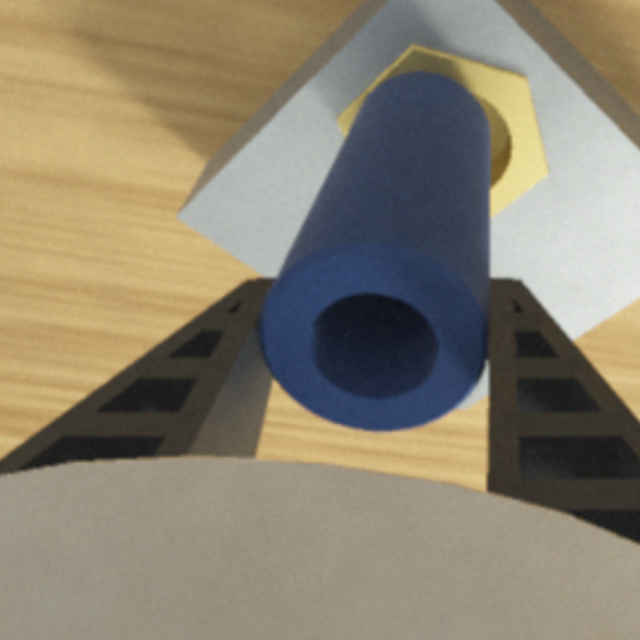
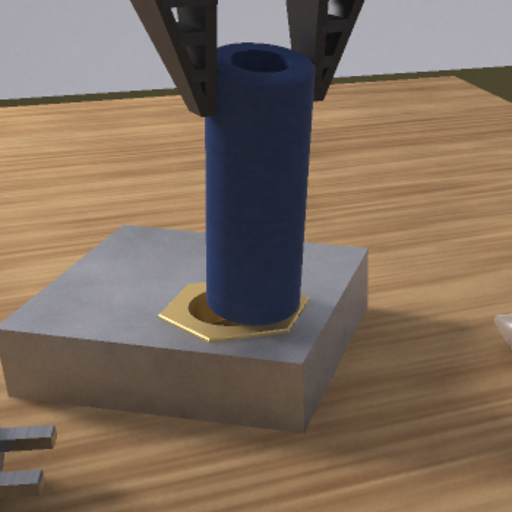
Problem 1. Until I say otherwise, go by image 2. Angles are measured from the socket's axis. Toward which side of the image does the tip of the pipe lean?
Left
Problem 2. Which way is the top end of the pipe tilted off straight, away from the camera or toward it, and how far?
Toward the camera, 9 degrees
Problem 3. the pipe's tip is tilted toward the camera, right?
no
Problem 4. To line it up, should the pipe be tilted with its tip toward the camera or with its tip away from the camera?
Tilt it 9° with its tip toward the camera.
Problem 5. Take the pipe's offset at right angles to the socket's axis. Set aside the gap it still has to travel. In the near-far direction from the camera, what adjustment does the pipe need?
Move it farther from the camera.
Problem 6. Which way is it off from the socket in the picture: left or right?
Right
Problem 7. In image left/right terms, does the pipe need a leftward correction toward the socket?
Yes
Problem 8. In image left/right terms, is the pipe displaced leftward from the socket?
No
